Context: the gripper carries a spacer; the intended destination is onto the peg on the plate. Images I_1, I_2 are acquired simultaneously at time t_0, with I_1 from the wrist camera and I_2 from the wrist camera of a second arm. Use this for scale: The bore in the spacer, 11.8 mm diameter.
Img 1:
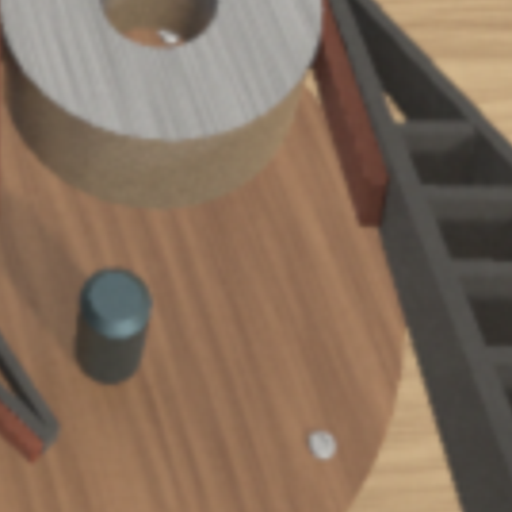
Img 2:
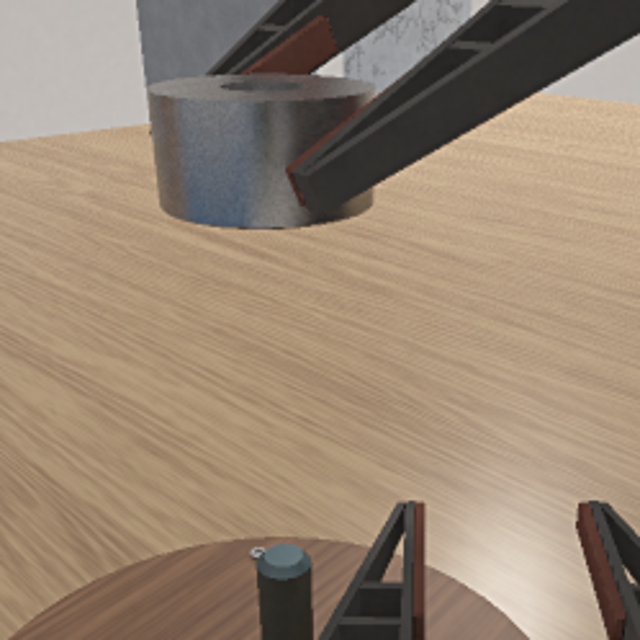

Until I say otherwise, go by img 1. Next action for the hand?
It's lined up and straight, so slide it straight on.
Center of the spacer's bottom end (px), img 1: (147, 75)
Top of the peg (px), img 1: (116, 297)
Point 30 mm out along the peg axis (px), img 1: (128, 209)
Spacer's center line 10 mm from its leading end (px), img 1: (154, 26)
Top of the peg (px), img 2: (283, 555)
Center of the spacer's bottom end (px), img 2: (268, 202)
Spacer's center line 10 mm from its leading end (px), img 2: (264, 129)
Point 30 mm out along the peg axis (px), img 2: (276, 412)
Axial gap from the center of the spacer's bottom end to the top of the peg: 64.7 mm
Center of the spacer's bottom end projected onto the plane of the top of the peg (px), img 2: (284, 554)
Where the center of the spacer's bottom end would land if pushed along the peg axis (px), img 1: (115, 299)
